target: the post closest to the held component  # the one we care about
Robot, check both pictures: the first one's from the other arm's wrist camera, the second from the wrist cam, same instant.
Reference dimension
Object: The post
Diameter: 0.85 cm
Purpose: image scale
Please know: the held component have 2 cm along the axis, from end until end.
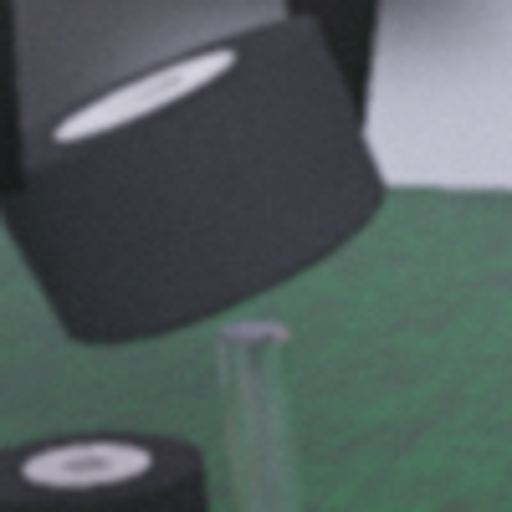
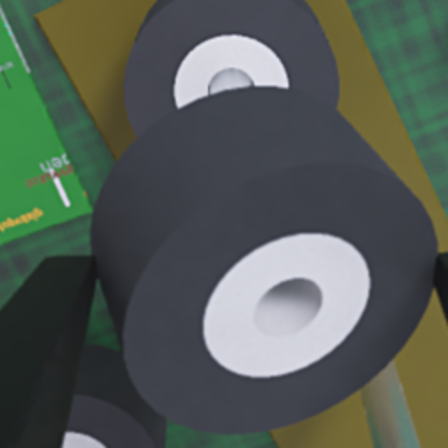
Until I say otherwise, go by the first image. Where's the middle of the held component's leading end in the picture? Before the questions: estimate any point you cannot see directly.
(229, 261)
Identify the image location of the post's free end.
(252, 329)
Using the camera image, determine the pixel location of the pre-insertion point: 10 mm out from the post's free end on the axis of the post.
(244, 244)
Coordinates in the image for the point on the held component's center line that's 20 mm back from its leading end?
(146, 97)
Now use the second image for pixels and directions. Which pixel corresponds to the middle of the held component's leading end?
(233, 213)
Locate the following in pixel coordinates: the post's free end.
(234, 172)
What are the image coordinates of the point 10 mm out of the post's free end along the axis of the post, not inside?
(234, 199)
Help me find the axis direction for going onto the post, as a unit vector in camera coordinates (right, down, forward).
[0.00, -0.27, 0.96]
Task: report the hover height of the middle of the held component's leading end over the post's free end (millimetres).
7.7 mm
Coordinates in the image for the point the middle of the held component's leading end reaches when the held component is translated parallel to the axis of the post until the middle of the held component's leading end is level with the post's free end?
(233, 191)
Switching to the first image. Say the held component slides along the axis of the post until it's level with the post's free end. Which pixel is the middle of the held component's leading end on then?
(235, 325)
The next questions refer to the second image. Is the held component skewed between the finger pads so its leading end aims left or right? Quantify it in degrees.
left, 18.7 degrees
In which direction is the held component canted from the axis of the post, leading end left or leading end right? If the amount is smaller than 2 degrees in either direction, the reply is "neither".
left
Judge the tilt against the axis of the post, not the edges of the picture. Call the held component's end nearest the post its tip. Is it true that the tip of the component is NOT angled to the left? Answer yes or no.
no
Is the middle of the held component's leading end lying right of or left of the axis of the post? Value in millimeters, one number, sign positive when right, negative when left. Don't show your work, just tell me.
-0.2
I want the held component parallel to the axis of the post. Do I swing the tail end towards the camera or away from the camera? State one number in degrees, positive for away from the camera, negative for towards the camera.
-12.2
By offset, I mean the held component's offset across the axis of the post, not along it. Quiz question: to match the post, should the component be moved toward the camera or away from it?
Toward it
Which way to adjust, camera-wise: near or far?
Near.
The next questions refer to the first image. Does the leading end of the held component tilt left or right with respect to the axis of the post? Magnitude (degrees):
right, 21.7 degrees
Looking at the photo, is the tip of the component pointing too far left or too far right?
It's pointing too far right.
